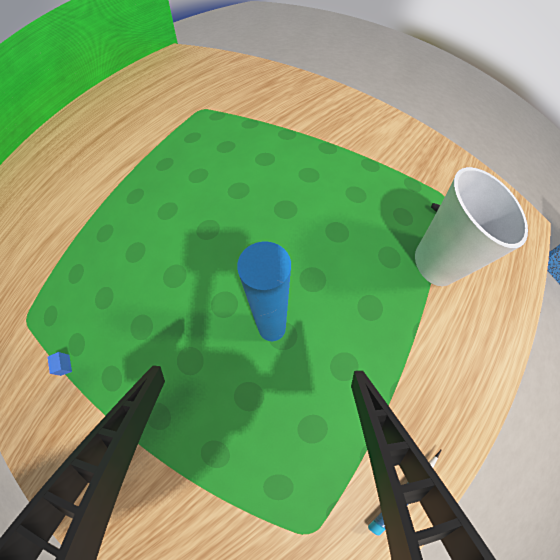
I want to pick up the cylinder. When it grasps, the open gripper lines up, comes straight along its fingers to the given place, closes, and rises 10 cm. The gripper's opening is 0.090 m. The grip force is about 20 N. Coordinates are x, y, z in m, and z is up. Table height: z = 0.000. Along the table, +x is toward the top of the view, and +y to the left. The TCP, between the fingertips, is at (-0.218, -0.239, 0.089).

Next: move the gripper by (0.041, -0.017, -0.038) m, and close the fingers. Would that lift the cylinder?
Yes.

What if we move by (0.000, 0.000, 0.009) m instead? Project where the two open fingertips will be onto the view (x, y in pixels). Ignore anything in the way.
(155, 372) and (357, 377)

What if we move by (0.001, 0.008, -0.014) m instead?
(160, 373) and (330, 379)
